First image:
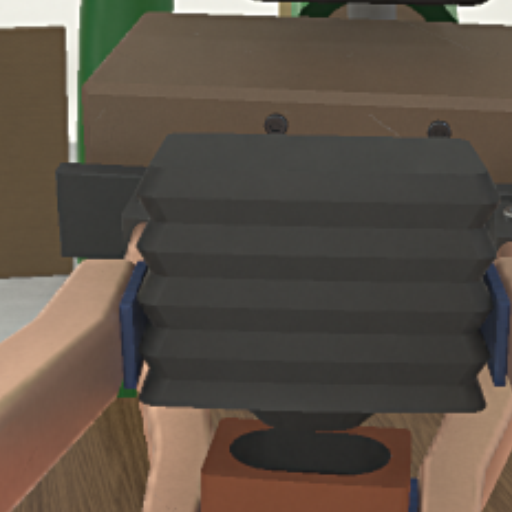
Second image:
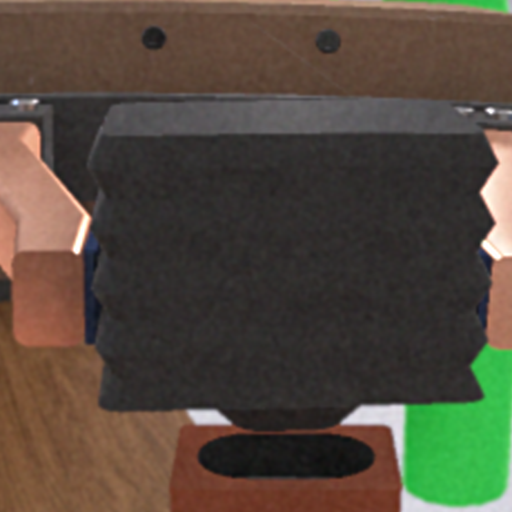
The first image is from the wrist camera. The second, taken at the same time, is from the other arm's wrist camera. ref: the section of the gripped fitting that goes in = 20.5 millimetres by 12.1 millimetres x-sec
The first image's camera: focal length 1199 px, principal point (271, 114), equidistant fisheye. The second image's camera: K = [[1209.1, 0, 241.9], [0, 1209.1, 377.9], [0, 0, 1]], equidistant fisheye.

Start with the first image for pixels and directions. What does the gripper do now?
Roll the gripped fitting 5° clockwise, as seen from its back end. Then slide it straight in.
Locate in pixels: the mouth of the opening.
(310, 451)
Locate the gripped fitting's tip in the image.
(311, 417)
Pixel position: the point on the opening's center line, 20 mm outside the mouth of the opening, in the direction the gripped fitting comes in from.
(315, 306)
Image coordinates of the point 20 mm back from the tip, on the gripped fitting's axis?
(315, 269)
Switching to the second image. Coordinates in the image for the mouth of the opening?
(286, 455)
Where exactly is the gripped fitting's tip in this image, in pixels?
(286, 417)
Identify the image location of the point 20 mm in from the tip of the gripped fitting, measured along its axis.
(287, 249)
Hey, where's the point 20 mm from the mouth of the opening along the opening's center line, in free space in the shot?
(286, 291)
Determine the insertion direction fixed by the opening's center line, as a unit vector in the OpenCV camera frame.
[0.01, 0.93, 0.38]
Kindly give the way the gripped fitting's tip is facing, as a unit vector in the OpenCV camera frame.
[0.00, 0.93, 0.38]
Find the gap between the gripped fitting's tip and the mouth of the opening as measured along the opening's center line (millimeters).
4.9
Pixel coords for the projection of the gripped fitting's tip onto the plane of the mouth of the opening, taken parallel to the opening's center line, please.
(286, 455)
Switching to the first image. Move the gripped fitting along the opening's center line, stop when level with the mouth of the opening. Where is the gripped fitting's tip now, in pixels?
(310, 451)
